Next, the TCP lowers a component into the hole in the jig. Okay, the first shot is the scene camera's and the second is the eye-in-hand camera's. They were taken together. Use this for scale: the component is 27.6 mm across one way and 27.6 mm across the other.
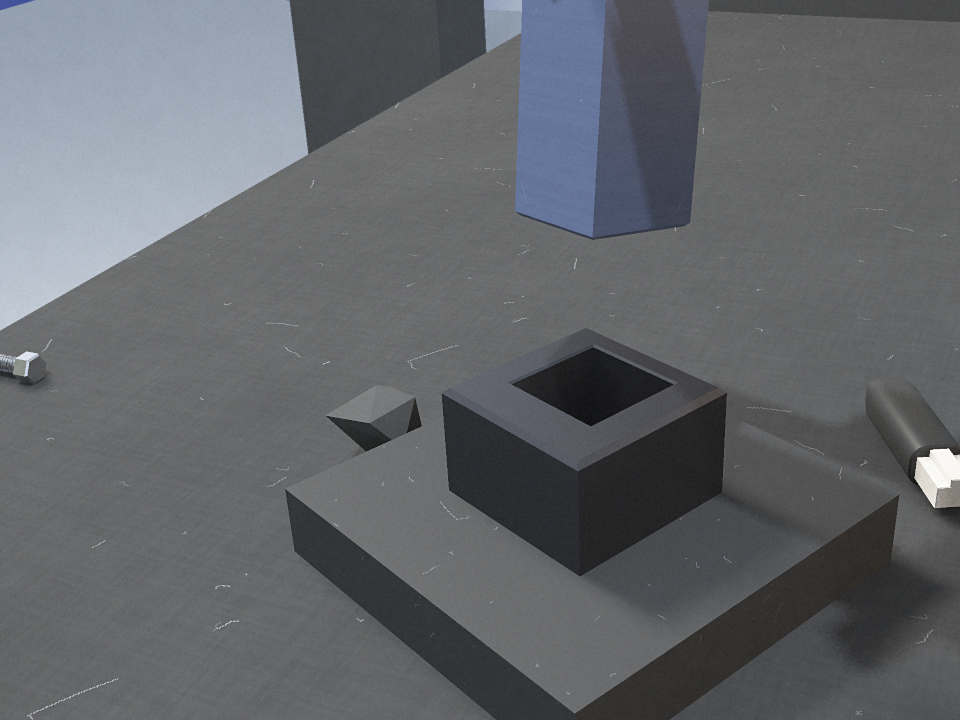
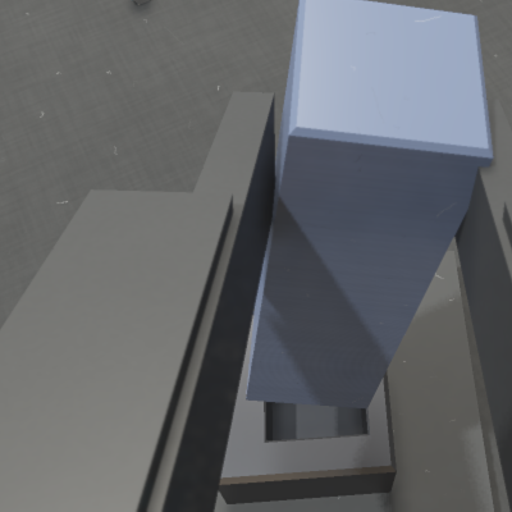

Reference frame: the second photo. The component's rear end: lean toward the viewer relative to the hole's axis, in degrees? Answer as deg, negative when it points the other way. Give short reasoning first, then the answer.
If it were straight, the component would be seen about 20° from end-on
It's seen about 24° from end-on
Its rear end leans 24 - 20 = 4° away from the viewer, so its tip points toward the viewer
Answer: -4
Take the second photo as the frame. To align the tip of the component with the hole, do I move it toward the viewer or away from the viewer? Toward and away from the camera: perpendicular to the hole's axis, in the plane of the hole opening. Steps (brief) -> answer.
The second photo: tip at (309, 348), hole at (315, 386)
The first photo: tip at (601, 220), hole at (592, 382)
Let g be the gap along the axis, d the offset away from the second photo's camera, and s the offset to the right in the second photo
s ≈ -0.7 mm
In the second photo it looks 8.7 mm out along the axis: 0.29 g + 0.96 d = 8.7
In the first photo it looks 36.0 mm out along the axis: 0.87 g + 0.34 d + 0.35 s = 36.0
Solving: g = 43.2 mm, d = -4.0 mm
Answer: Away
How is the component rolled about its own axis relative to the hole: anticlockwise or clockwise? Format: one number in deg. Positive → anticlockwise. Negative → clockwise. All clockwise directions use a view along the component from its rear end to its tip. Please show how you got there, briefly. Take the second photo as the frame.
Across its tip, its midline runs from (254, 344) to (363, 352)
Matched to the hole, that would run from (254, 348) to (363, 348)
So it's rolled about 5° clockwise
Answer: -5
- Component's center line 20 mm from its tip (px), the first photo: (606, 130)
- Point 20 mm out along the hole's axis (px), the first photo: (591, 307)
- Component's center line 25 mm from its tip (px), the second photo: (323, 300)
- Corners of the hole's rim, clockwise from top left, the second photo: (265, 342), (360, 336), (368, 433), (266, 440)
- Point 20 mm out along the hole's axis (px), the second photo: (313, 363)
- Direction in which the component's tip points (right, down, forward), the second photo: [-0.17, 0.60, 0.78]
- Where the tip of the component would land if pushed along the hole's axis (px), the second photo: (313, 401)
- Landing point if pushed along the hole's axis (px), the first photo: (602, 389)
